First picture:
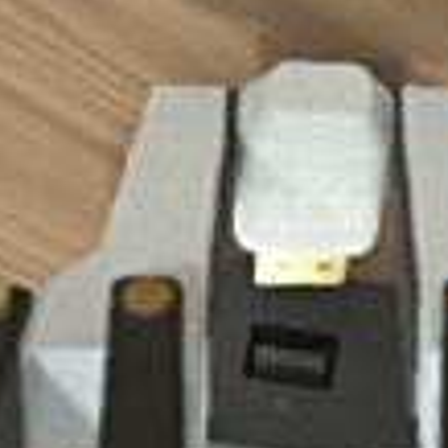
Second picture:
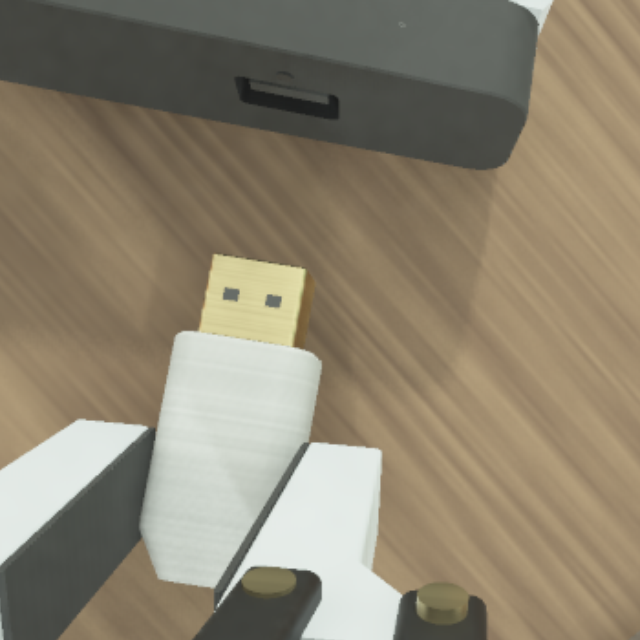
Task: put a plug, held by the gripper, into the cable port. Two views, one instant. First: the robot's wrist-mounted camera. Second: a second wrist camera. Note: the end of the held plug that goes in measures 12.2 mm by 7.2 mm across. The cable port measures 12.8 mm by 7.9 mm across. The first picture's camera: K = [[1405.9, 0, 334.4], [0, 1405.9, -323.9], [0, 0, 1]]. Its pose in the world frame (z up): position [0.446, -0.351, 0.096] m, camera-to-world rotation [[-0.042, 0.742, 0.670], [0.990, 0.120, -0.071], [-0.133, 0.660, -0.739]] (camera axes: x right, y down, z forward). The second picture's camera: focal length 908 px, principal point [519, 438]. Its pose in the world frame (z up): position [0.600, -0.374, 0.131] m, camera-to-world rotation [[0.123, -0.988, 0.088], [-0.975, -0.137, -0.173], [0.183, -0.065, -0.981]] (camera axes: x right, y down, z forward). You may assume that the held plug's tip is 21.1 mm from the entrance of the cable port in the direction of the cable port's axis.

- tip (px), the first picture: [300, 256]
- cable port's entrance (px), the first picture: [290, 356]
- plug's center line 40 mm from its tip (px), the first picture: [320, 94]
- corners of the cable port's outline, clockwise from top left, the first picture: [250, 321], [339, 335], [332, 392], [240, 378]
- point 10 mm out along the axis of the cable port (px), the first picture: [292, 325]
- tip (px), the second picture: [266, 267]
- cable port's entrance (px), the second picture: [288, 99]
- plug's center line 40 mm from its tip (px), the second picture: [209, 572]
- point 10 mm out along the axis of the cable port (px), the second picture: [277, 174]
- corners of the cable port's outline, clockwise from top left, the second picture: [233, 74], [338, 95], [339, 121], [240, 102]
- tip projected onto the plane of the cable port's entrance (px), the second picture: [289, 113]
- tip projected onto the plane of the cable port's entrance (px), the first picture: [297, 324]
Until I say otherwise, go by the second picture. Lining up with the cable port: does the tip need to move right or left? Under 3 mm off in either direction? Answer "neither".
neither
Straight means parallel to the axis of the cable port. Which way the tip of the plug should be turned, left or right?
It should be turned to the left.
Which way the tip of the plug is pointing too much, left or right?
It points too much to the right.
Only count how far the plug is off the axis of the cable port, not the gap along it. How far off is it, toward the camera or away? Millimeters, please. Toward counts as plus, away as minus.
-4.5 mm
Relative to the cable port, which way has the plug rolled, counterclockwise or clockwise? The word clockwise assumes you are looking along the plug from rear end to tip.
counterclockwise
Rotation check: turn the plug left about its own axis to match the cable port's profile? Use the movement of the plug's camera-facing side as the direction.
no
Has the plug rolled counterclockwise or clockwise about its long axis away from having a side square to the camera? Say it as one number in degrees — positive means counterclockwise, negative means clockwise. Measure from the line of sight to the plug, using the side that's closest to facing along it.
15
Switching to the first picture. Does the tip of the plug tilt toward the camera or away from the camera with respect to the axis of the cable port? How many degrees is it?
0 degrees
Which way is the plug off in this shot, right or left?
It's off to the right.
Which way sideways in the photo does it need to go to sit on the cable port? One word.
left
